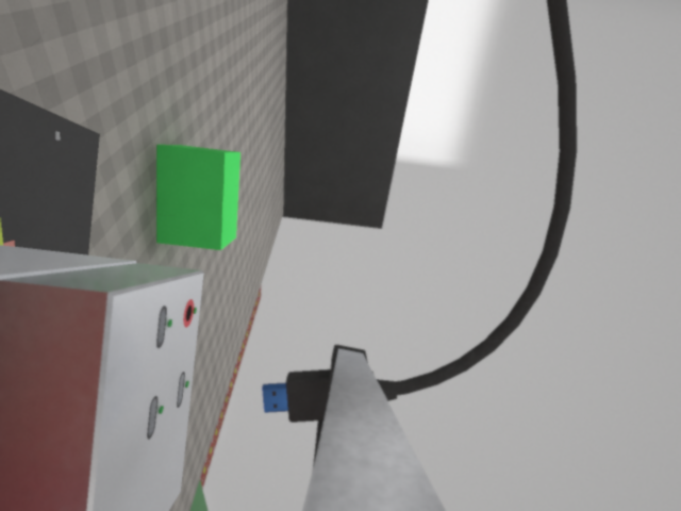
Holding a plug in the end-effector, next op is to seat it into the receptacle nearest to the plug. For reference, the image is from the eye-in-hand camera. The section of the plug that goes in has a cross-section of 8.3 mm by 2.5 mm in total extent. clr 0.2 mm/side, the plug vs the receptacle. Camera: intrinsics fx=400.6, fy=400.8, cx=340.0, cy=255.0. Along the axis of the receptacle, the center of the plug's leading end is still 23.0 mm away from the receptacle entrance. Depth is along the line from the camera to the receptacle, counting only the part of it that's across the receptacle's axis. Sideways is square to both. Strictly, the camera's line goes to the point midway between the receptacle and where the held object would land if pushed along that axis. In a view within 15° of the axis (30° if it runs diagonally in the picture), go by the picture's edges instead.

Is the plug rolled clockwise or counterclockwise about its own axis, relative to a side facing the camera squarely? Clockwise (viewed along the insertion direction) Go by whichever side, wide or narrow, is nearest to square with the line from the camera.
counterclockwise
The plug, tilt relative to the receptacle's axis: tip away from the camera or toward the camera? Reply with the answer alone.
away
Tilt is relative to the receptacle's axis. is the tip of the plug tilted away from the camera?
yes
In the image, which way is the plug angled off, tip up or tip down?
Tip down
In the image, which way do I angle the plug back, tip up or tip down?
Tip up
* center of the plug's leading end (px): (263, 398)
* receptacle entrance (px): (180, 389)
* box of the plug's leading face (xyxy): [261, 383, 265, 413]
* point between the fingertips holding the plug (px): (341, 388)
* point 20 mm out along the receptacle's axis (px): (252, 397)
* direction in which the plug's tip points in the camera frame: [-1.00, 0.06, -0.01]
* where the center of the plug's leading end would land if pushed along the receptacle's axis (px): (181, 389)
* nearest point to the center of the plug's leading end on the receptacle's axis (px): (263, 398)
